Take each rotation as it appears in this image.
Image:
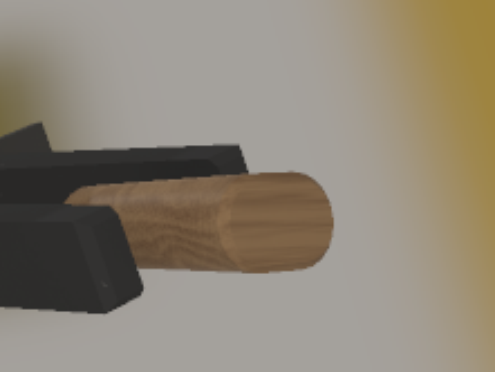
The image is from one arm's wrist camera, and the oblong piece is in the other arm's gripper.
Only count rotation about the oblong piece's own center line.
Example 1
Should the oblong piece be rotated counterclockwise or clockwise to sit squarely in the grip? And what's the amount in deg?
Counterclockwise, 19°

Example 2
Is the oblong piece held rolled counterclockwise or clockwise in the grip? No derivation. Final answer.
Clockwise

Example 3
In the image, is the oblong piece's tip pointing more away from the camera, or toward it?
Toward
